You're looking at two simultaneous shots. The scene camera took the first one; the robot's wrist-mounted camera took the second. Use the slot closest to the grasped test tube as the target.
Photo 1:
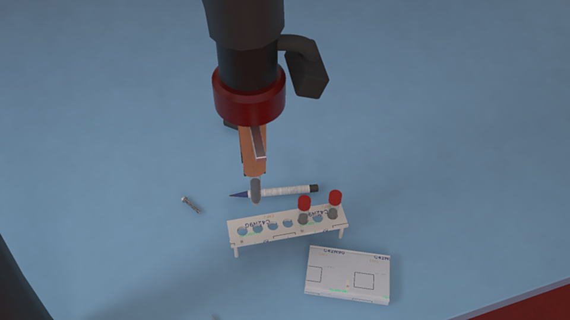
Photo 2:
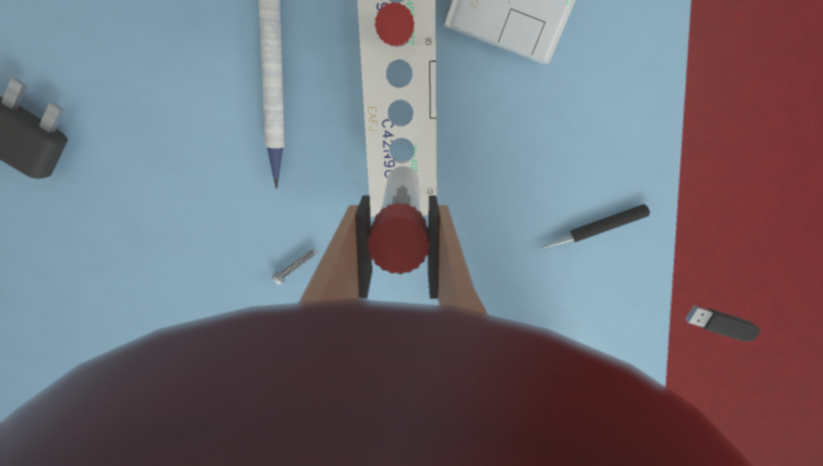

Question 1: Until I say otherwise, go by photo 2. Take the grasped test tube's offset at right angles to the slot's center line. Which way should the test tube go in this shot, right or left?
It should go left.
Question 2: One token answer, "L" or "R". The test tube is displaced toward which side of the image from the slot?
R
